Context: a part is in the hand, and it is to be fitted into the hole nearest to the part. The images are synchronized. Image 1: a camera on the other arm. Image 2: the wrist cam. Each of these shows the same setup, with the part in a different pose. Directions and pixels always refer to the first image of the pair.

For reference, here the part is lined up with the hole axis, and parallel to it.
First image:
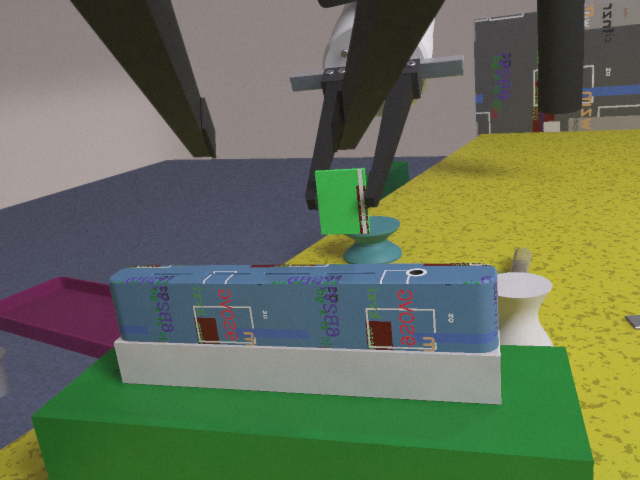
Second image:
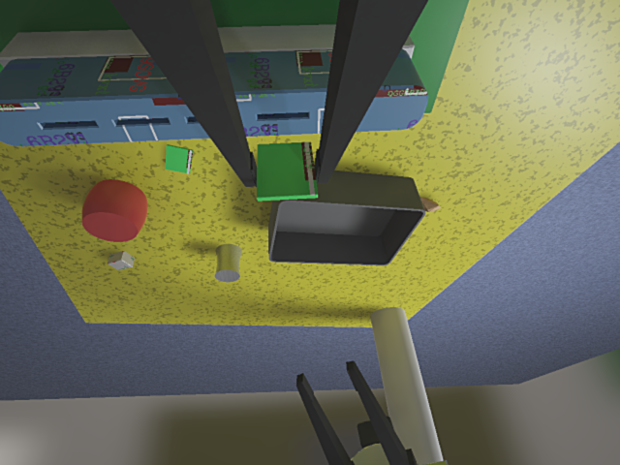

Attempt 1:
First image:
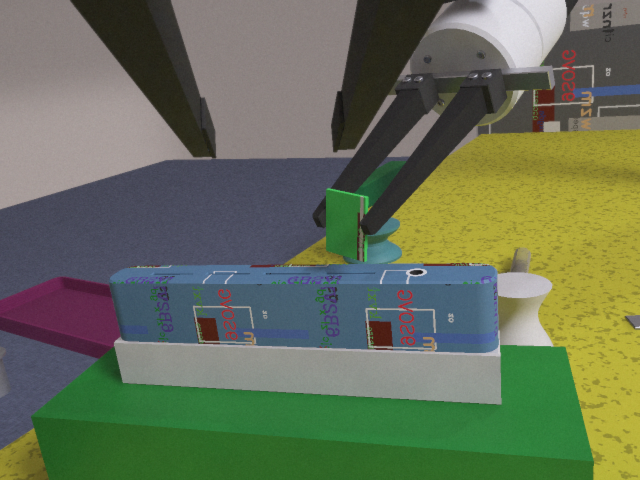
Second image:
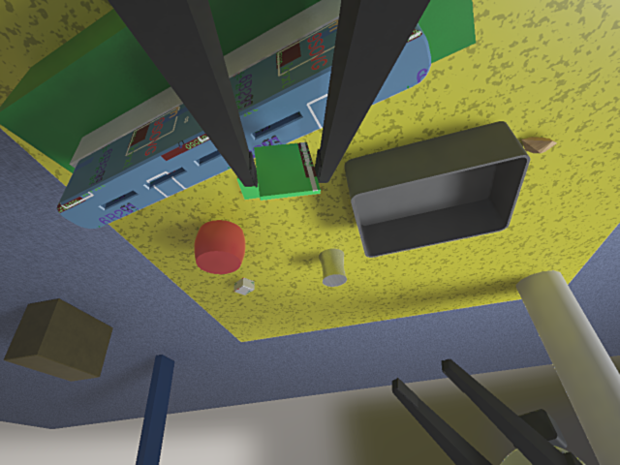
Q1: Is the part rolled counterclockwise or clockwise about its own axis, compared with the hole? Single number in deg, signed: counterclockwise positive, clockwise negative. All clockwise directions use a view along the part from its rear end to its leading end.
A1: -26

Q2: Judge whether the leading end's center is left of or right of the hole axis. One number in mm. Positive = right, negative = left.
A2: -1

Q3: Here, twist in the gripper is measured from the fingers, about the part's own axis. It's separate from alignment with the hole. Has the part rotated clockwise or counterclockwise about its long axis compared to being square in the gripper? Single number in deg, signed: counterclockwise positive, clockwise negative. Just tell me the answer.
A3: 0

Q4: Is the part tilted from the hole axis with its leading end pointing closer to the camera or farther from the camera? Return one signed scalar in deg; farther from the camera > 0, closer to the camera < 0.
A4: 2

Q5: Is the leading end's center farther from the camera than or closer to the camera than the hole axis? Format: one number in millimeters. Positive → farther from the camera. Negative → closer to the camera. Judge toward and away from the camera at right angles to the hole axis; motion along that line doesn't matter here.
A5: -4

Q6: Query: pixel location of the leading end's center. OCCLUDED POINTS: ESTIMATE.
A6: [346, 255]

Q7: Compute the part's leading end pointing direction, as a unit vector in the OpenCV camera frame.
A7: [0.01, 0.95, 0.32]

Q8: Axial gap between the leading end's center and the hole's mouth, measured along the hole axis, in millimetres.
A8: 10 mm

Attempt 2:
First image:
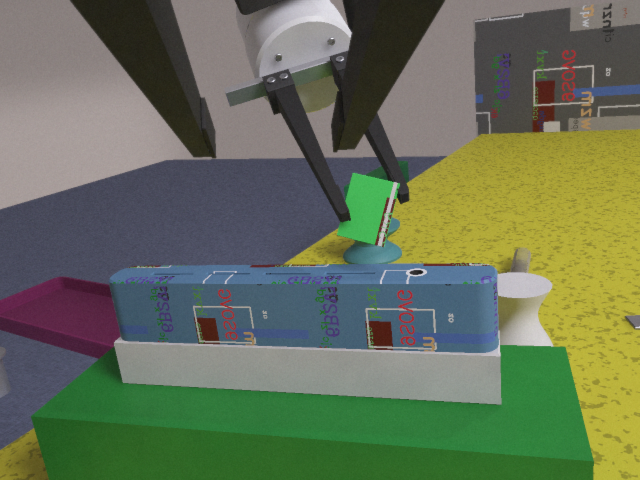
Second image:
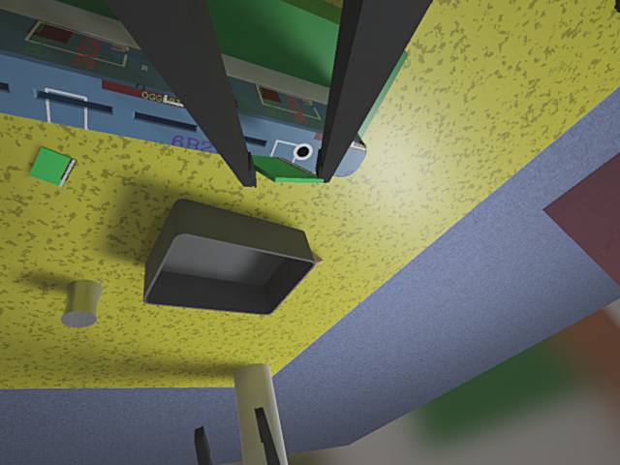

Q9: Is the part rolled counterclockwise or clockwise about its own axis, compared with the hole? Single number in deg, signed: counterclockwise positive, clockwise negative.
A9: 0

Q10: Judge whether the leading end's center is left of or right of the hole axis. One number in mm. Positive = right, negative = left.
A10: 7

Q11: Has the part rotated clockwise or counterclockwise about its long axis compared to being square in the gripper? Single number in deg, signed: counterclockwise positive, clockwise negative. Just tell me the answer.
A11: -17

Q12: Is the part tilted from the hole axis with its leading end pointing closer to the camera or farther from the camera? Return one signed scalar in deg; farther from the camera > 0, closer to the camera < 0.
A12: -18

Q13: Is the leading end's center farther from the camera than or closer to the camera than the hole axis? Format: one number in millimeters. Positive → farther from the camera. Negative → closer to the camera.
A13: 0

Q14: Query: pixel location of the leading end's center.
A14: [360, 241]

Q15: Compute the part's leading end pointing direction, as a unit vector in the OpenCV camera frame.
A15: [-0.25, 0.97, 0.01]

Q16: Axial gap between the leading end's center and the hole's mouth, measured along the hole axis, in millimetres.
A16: 16 mm
